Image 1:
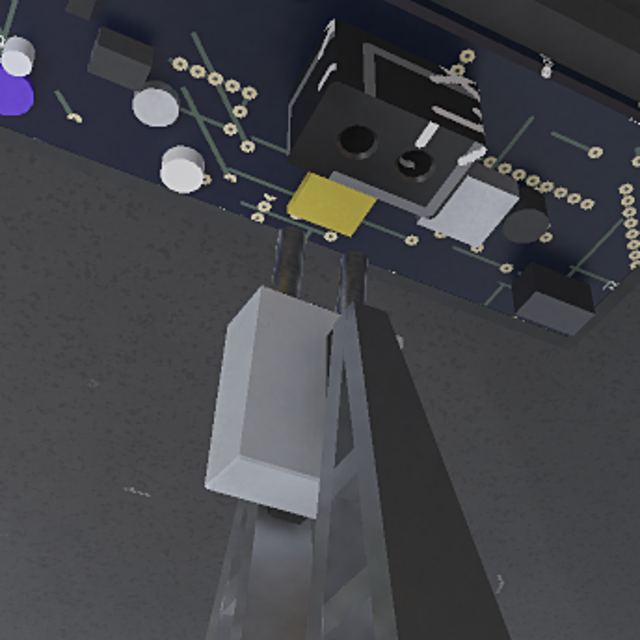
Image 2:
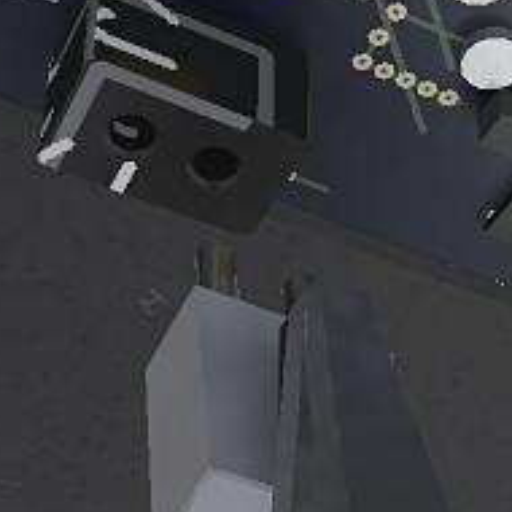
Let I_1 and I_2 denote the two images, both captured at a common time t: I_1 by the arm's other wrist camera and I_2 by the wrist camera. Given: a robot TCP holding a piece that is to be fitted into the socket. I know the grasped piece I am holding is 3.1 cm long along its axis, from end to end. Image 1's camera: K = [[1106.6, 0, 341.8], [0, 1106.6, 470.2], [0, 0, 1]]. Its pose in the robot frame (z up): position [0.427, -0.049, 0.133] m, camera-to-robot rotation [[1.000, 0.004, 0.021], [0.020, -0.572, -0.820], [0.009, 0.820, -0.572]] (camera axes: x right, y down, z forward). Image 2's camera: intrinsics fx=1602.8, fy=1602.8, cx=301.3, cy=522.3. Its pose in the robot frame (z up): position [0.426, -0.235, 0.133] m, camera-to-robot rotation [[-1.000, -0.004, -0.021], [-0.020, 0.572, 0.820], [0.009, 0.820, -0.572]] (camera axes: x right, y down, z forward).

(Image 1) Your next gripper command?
Swing the piece's rear end 5° right and 9° towards the camera, pivoting on its tip. Shift the piece 8 mm right. Then push it straight in.
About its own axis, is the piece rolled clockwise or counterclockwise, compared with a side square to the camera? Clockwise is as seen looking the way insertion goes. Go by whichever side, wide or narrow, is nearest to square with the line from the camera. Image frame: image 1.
clockwise
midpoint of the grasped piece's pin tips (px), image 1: (323, 247)
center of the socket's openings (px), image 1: (386, 154)
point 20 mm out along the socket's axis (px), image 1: (392, 273)
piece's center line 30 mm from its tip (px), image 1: (299, 485)
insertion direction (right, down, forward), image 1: [-0.01, -0.82, 0.57]
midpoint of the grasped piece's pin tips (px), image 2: (258, 273)
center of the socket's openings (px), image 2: (174, 152)
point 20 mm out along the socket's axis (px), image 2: (164, 321)
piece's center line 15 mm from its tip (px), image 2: (273, 392)
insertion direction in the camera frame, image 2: [-0.01, -0.82, 0.57]
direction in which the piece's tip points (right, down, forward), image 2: [-0.09, -0.72, 0.69]
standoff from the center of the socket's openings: 15 mm
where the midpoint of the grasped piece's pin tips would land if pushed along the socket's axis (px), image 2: (259, 147)
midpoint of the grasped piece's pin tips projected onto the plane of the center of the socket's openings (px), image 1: (323, 159)
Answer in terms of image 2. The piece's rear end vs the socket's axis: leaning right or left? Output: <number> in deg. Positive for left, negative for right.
-4
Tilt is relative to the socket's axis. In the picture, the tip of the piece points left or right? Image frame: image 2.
left
